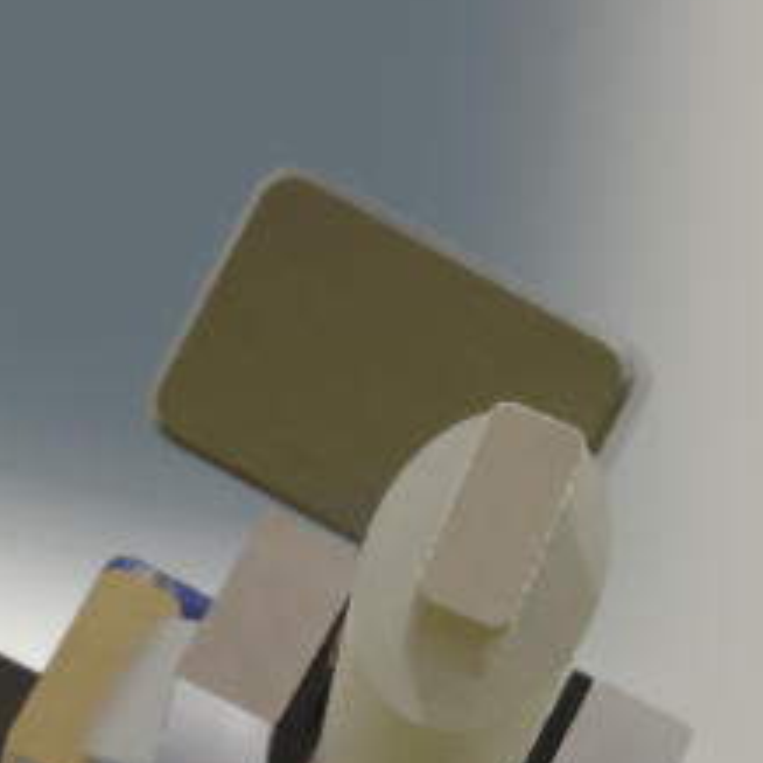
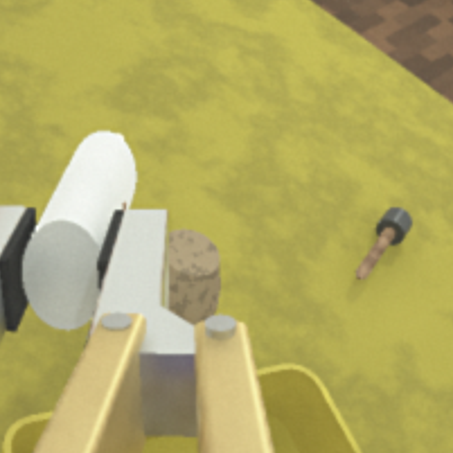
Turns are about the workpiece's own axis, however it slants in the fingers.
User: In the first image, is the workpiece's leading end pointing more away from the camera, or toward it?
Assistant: toward
